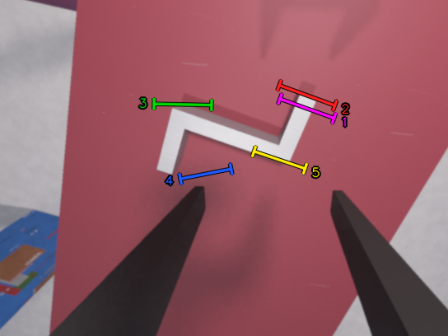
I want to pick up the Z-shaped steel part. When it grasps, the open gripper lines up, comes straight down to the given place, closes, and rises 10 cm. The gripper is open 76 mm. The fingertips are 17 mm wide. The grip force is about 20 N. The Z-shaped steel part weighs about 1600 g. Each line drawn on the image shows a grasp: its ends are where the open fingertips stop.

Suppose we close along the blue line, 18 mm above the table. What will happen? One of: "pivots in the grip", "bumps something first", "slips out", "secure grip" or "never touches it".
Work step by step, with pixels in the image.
Open fingertips: [180, 178] and [231, 169]
Way in: clear.
Between the pads: nothing. They close 10 mm to the side of it.
Answer: never touches it
